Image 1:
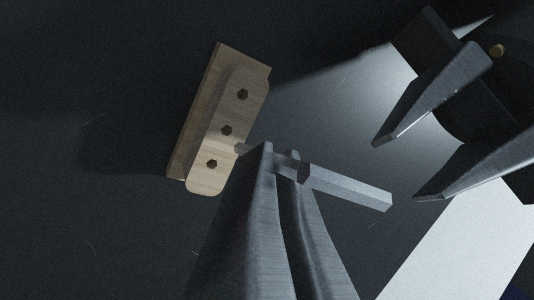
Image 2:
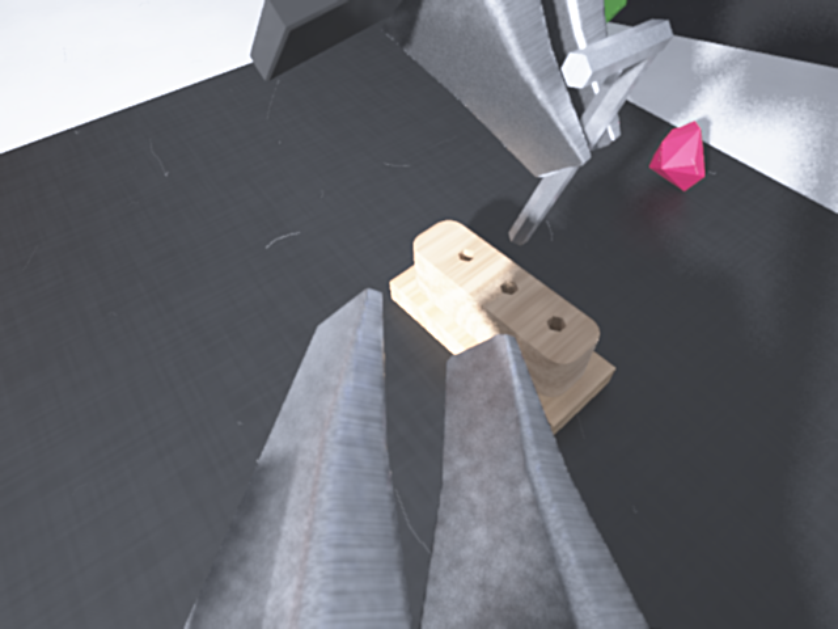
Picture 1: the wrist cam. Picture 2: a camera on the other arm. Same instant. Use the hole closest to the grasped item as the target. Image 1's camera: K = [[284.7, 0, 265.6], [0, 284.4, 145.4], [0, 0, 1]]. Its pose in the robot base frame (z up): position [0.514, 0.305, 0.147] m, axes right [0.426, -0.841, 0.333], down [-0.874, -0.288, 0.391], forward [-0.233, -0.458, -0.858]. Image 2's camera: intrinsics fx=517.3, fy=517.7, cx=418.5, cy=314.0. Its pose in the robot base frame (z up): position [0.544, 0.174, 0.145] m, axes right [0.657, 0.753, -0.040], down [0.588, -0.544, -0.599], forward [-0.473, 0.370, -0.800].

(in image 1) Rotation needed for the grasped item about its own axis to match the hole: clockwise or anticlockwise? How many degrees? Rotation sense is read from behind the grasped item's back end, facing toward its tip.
1° anticlockwise

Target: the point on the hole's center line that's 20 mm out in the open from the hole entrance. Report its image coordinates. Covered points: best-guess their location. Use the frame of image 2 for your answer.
(516, 242)

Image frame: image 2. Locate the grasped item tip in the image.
(517, 237)

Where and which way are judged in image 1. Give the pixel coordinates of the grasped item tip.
(239, 148)

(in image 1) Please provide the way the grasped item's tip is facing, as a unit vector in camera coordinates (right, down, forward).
[-0.36, -0.09, 0.93]

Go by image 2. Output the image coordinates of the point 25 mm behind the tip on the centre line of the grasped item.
(558, 176)

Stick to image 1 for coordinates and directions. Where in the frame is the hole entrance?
(226, 130)

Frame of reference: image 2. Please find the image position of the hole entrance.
(509, 287)

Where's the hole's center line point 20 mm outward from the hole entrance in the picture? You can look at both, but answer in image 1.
(236, 146)

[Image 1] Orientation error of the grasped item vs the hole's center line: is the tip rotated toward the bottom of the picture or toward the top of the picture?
Down

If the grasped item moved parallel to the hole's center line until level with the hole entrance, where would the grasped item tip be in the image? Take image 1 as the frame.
(227, 129)

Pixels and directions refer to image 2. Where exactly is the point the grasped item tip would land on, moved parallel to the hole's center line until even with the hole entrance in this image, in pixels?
(509, 289)

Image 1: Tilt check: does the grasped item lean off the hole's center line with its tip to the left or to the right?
Left

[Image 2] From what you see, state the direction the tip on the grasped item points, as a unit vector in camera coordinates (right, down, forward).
[-0.22, 0.46, 0.86]

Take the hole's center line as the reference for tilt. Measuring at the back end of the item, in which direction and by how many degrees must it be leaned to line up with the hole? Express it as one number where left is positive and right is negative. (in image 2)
+17°

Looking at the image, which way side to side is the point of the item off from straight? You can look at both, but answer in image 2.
Left

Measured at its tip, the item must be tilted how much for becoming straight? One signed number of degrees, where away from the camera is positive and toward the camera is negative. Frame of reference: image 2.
-5°
